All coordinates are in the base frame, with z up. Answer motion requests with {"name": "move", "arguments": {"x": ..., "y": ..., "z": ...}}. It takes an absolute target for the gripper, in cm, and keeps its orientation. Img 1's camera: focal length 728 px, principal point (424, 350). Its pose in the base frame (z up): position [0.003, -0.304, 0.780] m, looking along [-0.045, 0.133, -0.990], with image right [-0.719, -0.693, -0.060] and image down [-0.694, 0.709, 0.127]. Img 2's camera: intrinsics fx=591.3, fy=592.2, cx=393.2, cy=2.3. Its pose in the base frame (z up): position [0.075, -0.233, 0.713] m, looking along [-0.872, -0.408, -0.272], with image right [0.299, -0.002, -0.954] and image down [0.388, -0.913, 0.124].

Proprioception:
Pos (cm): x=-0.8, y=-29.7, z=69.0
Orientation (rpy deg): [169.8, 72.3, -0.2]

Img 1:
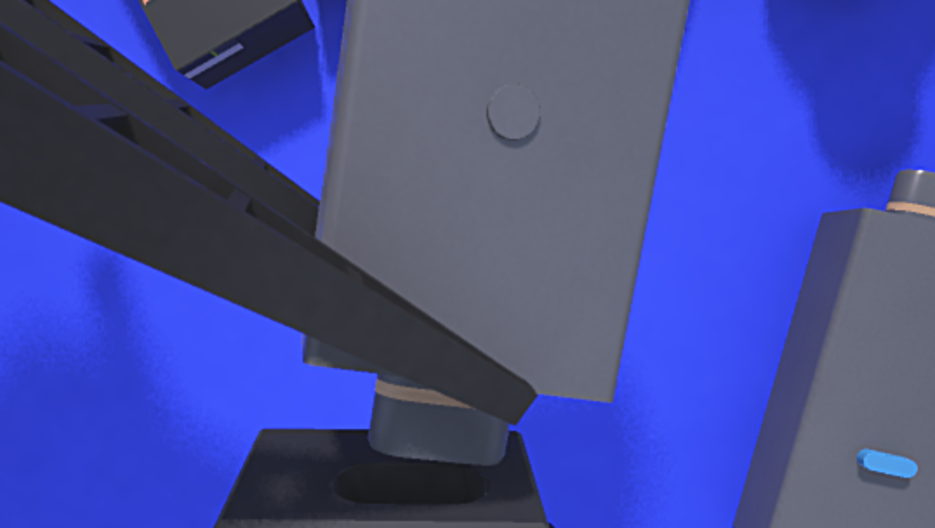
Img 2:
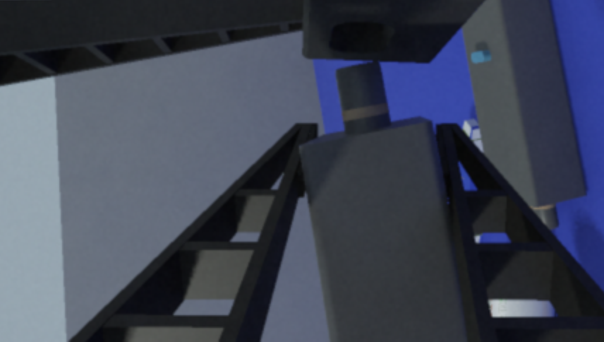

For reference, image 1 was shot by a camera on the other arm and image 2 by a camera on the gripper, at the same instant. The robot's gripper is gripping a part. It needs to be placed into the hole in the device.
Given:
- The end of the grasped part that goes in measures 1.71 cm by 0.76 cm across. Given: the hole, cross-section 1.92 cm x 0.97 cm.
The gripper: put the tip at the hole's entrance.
{"name": "move", "arguments": {"x": -0.9, "y": -29.2, "z": 68.9}}
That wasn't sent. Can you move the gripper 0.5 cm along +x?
{"name": "move", "arguments": {"x": -0.3, "y": -29.7, "z": 69.0}}
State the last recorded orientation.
[169.8, 72.3, -0.2]
